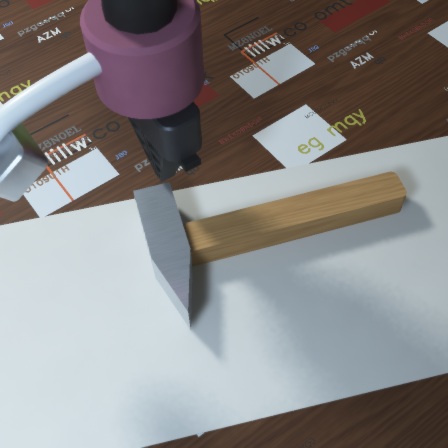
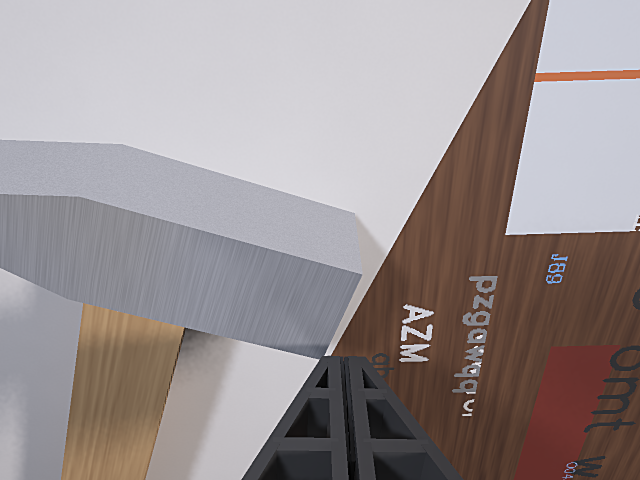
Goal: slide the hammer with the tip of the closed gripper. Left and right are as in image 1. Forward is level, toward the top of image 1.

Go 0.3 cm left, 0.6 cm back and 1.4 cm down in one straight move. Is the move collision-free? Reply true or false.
false
